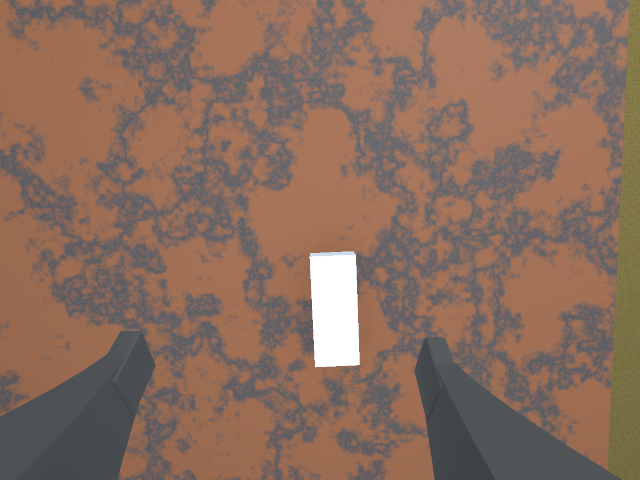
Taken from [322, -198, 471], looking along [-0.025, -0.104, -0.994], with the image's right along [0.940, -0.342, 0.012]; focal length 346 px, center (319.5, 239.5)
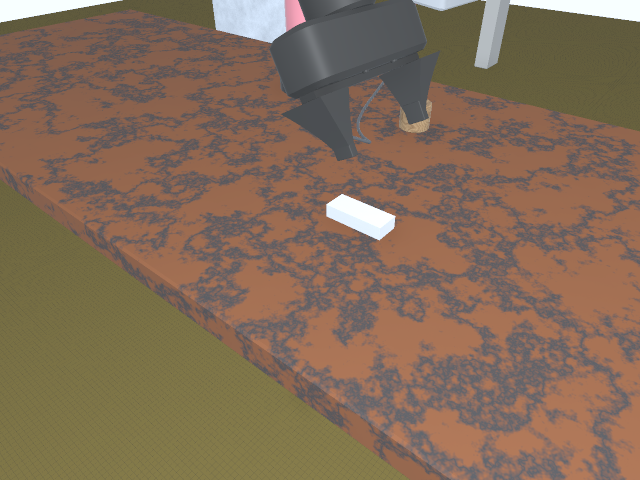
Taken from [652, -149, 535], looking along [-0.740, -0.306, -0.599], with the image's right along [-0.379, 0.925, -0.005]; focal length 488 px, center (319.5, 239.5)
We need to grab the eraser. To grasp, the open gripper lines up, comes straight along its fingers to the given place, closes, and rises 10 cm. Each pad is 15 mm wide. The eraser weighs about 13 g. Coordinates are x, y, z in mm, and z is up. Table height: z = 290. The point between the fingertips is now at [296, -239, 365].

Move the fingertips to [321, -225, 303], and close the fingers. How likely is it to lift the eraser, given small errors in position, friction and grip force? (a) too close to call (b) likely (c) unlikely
a

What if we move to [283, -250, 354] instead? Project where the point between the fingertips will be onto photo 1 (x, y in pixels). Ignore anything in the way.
[263, 377]

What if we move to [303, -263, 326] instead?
[325, 357]

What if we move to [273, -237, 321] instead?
[242, 322]

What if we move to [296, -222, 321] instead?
[279, 273]
